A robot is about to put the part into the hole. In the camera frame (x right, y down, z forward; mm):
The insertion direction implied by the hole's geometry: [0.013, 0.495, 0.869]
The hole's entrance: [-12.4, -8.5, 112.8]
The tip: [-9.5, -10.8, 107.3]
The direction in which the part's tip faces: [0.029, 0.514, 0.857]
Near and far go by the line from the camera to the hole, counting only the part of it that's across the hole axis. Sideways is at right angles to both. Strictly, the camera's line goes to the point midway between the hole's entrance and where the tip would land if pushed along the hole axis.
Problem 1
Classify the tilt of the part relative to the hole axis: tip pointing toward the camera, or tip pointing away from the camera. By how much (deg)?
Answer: 1.4° toward

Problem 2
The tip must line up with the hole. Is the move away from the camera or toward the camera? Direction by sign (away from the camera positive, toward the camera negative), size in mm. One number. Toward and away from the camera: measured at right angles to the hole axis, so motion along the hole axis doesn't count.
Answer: 1.3

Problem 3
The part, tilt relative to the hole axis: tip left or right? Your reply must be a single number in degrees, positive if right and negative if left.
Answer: 0.7
